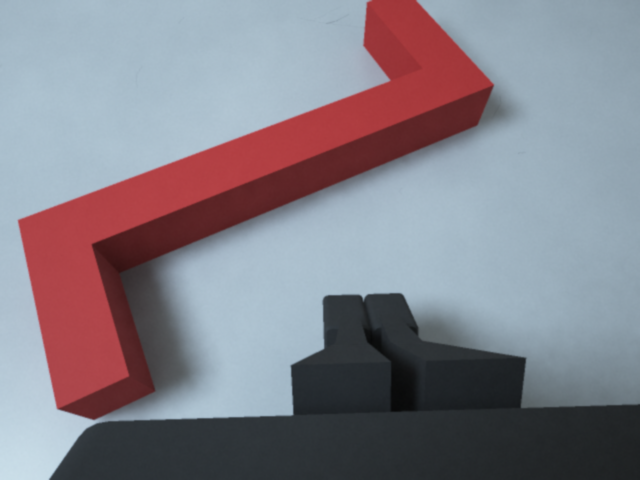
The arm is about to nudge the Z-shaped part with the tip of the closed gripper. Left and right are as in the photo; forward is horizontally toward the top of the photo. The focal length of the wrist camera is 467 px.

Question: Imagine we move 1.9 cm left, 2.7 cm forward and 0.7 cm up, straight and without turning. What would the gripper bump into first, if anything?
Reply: Nothing

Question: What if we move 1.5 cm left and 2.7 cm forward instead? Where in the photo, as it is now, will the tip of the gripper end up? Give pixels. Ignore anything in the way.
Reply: (302, 232)

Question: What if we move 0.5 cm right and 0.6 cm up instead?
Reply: (388, 321)
